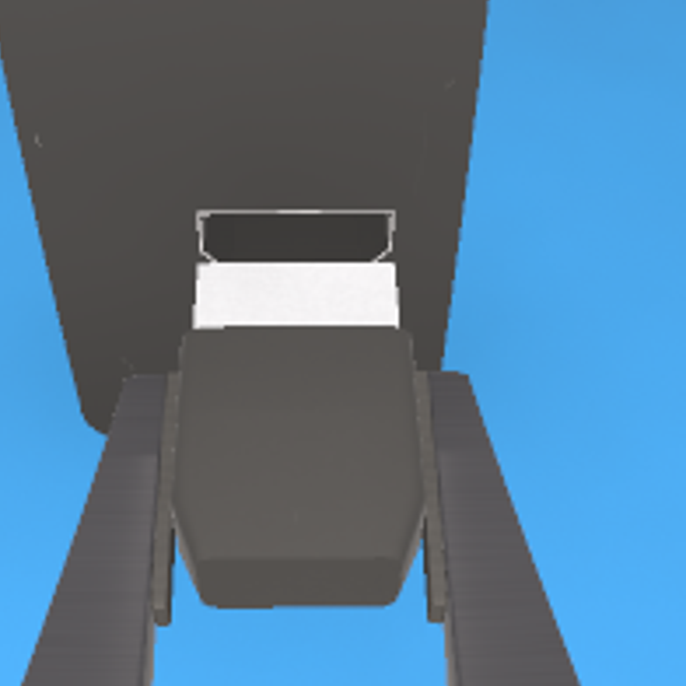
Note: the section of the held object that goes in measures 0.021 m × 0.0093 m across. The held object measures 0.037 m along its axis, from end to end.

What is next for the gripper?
It's lined up and straight, so push it straight in.

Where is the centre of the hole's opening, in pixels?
[295, 243]

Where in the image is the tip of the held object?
[296, 290]

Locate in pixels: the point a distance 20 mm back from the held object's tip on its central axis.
[297, 437]

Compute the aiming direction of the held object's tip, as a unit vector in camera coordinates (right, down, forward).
[-0.01, -0.79, 0.61]

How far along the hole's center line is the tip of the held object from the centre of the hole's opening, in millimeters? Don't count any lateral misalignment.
7 mm

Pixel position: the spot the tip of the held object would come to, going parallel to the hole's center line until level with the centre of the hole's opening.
[295, 243]

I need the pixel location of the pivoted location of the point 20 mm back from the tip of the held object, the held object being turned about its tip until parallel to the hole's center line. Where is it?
[298, 437]
